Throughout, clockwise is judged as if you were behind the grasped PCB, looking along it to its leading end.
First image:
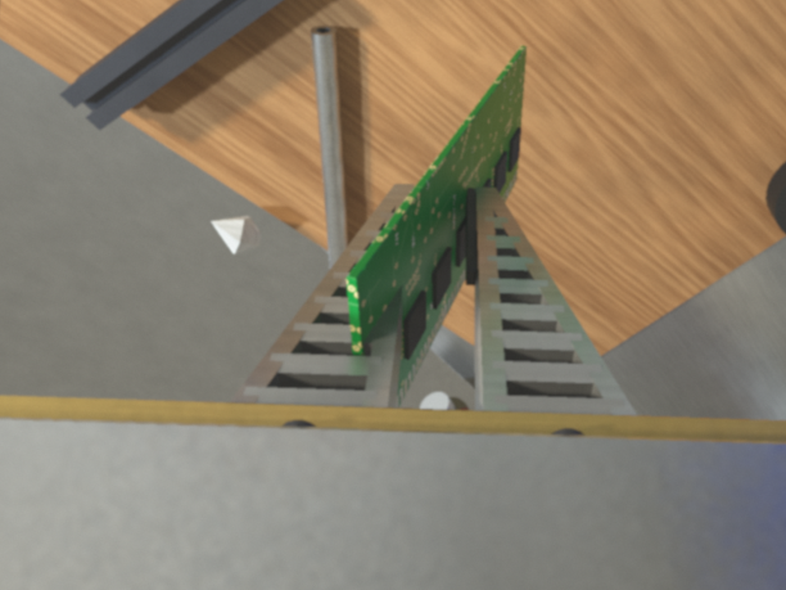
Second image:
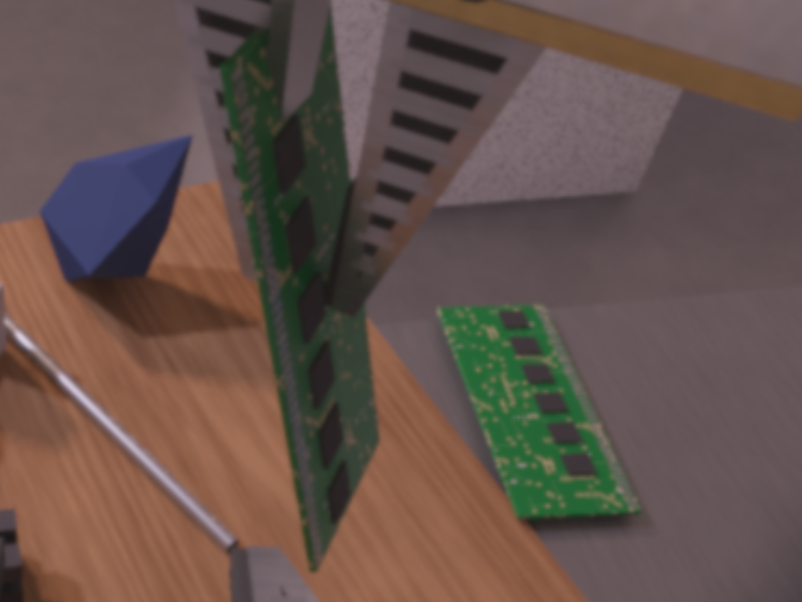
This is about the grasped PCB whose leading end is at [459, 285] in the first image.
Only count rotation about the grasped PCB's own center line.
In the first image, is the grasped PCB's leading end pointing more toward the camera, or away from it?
away
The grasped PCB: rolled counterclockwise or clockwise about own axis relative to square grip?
clockwise
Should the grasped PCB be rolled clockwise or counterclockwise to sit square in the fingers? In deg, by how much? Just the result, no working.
counterclockwise, 19°
